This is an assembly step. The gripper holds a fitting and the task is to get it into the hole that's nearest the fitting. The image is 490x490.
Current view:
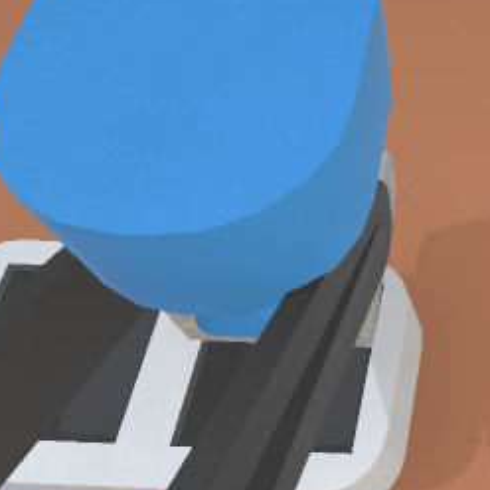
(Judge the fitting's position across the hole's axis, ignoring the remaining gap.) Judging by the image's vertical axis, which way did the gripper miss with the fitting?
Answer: Up
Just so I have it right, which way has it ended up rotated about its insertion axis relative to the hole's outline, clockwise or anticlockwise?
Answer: Anticlockwise
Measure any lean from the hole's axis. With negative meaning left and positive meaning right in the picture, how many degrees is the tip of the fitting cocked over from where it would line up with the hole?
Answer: -5°
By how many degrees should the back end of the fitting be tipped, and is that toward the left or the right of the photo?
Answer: 5°, toward the left.
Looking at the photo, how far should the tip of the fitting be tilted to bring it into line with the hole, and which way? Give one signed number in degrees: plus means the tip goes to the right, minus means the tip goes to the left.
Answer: 5°
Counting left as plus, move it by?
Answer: 6 mm
